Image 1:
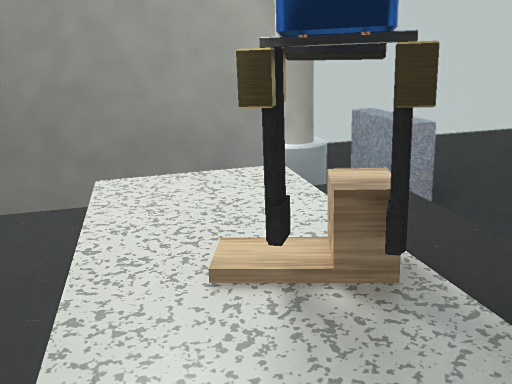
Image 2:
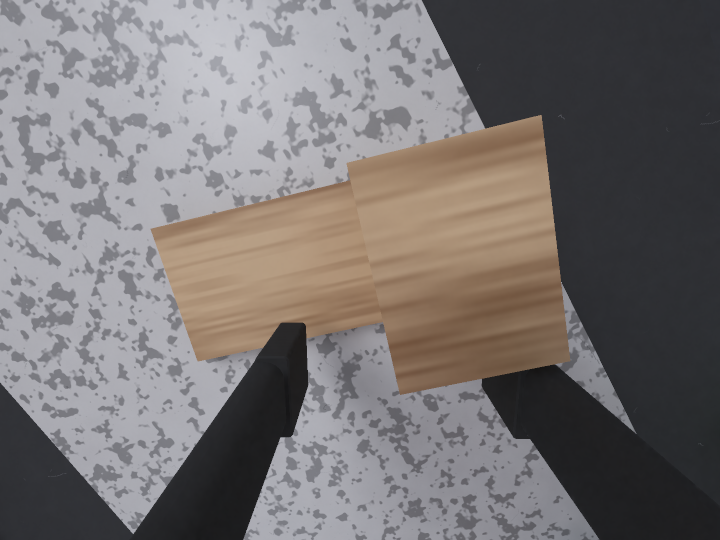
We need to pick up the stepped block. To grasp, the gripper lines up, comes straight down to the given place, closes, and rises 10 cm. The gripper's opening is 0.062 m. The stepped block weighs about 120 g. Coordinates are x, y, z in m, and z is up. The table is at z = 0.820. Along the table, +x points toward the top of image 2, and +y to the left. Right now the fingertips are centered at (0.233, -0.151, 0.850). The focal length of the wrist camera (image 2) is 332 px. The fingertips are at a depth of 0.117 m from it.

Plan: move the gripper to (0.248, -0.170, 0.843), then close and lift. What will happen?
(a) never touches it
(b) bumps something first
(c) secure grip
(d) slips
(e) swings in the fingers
c
